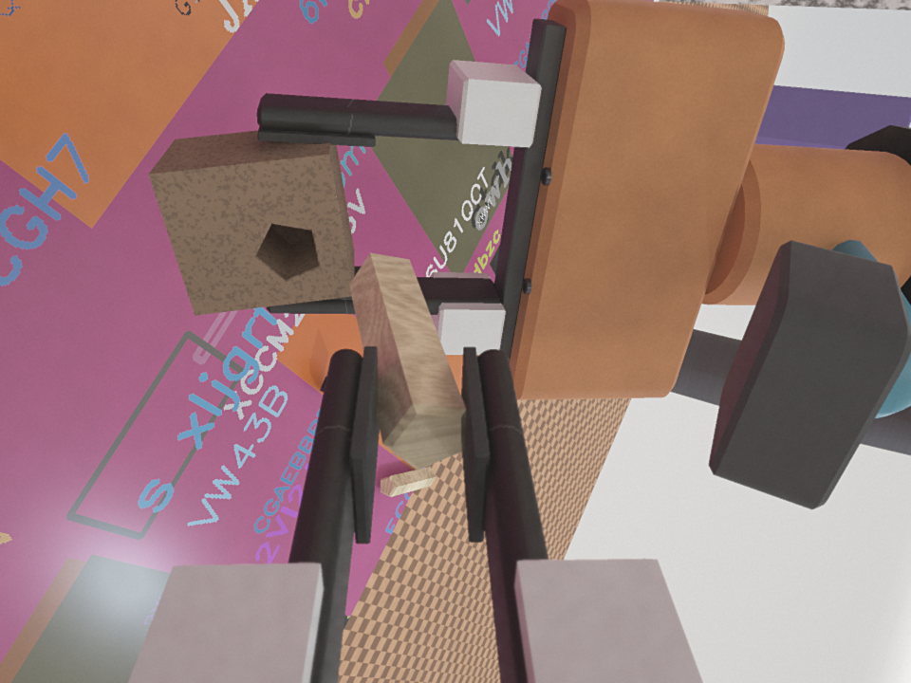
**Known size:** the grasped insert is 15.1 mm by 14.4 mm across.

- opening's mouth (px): (288, 251)
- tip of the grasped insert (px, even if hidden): (382, 278)
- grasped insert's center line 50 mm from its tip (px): (422, 412)
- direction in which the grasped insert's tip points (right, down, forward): [-0.23, -0.55, 0.81]
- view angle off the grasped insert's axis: 29.4°
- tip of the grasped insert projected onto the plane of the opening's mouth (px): (379, 235)
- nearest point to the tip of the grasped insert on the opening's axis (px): (280, 296)
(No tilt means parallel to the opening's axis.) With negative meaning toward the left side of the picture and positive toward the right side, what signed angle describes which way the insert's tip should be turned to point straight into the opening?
+6.2°
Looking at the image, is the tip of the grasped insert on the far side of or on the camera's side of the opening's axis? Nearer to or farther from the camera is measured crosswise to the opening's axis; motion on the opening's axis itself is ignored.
camera's side
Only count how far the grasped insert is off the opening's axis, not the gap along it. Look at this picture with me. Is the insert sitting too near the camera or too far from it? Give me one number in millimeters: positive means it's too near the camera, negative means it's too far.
+7 mm
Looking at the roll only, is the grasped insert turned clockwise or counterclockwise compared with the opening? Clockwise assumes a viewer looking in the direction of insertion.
clockwise
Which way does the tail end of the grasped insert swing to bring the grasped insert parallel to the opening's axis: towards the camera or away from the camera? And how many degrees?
towards, 0.6°
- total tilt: 6.3°
